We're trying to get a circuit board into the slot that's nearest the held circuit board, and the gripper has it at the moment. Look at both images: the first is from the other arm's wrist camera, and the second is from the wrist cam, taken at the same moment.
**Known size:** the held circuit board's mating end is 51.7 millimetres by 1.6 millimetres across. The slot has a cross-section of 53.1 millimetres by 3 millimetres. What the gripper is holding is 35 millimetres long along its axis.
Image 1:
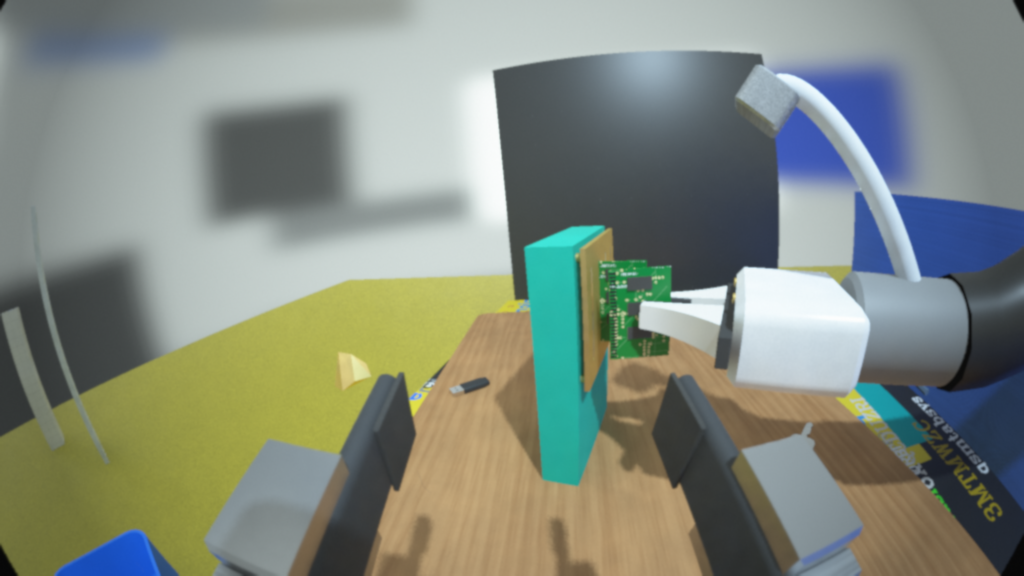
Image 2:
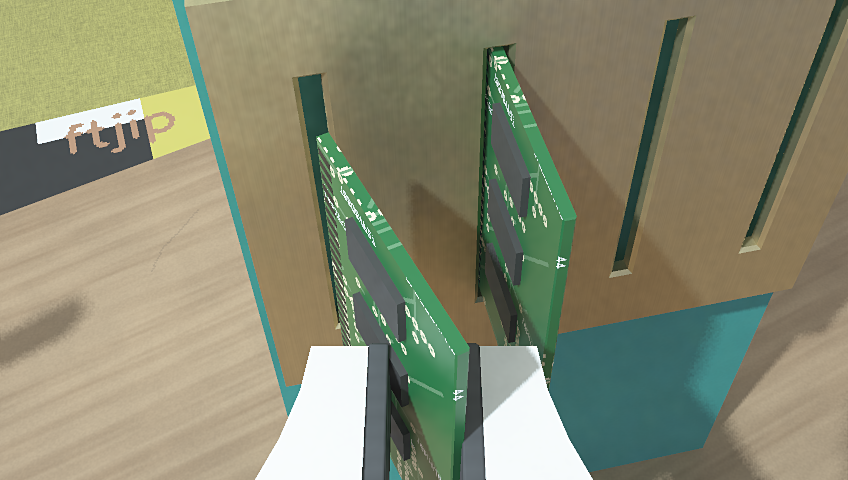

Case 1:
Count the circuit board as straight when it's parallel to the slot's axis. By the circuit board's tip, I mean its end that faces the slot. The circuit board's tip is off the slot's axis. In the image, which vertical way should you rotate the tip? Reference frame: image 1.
Up

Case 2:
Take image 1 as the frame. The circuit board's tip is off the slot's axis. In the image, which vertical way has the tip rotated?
Down

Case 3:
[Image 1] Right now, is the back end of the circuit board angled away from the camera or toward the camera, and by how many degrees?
Away from the camera, 13.9 degrees
